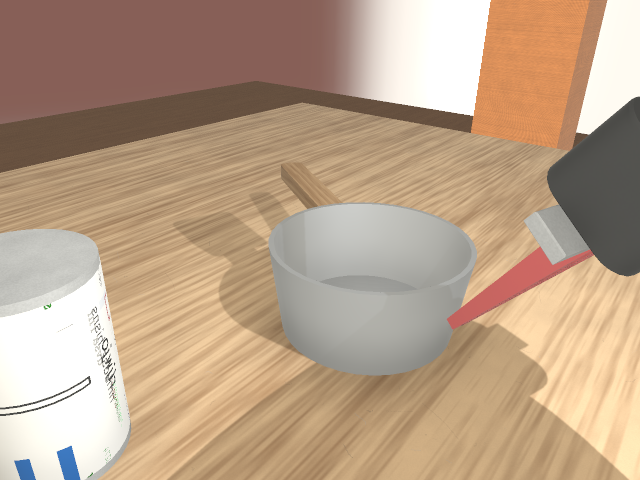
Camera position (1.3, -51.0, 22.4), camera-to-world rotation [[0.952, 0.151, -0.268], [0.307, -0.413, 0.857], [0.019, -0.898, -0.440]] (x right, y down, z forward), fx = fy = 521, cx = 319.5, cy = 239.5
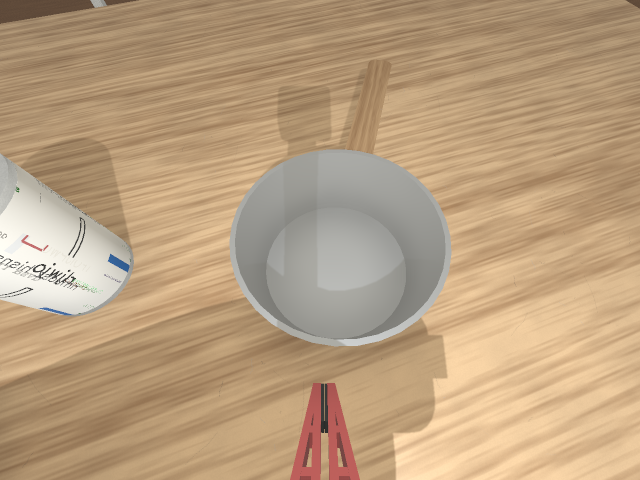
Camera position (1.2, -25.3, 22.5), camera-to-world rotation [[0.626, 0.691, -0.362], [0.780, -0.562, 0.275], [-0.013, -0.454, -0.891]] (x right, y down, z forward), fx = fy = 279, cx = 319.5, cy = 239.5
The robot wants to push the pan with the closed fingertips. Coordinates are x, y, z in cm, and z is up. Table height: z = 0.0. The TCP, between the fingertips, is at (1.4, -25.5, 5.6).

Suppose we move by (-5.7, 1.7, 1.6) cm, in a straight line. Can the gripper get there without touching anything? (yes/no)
no
